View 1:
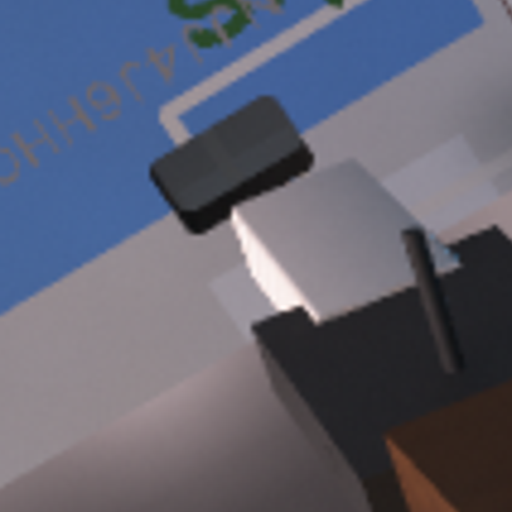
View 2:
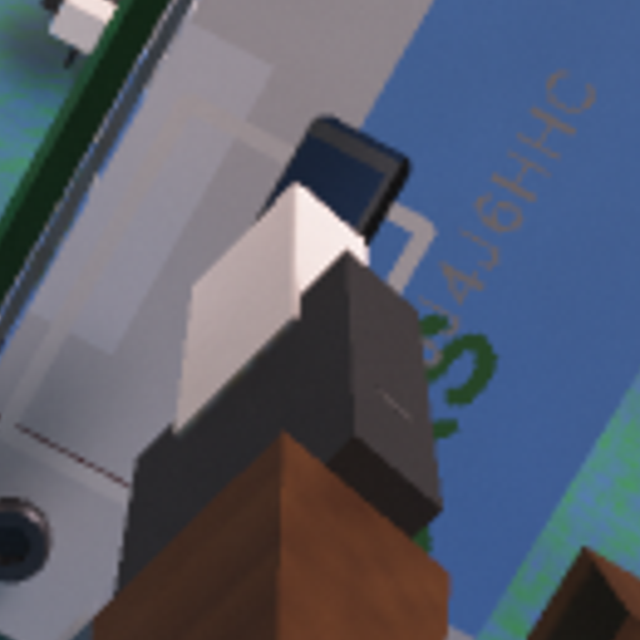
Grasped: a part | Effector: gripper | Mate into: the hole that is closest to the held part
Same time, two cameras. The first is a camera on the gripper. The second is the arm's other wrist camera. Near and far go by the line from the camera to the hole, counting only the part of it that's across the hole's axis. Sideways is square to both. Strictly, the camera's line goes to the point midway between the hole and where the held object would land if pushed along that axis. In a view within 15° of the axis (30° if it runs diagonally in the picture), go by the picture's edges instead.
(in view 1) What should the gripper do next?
Tilt the part's back end 7° to the left, pivoting on its tip. Roll it 13° anticlockwise, as seen from its back end. Move the part 2.9 mm to the left and 1.6 mm toward the viewer. Then guide it straight in.
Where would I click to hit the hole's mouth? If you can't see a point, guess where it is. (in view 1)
(231, 166)
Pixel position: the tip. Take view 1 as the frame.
(303, 216)
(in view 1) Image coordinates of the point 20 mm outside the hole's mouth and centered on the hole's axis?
(283, 299)
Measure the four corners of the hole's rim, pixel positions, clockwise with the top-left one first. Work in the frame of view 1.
(143, 167), (271, 89), (319, 164), (193, 240)
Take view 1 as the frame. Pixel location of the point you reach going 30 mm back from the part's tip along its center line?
(477, 416)
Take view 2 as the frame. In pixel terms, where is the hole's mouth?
(326, 208)
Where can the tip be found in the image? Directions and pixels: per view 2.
(278, 264)
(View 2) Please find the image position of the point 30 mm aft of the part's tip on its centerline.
(270, 532)
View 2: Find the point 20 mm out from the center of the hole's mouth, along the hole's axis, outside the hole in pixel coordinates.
(357, 304)
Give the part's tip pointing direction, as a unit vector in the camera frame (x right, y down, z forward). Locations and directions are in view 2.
[0.11, -0.27, 0.96]
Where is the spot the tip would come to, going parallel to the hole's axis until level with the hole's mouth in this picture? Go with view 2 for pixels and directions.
(271, 230)
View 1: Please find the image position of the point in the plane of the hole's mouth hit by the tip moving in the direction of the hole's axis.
(282, 169)
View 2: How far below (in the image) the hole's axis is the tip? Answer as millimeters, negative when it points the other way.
1.3
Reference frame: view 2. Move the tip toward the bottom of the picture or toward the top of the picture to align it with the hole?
up
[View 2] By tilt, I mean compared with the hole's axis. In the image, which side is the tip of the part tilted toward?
Right
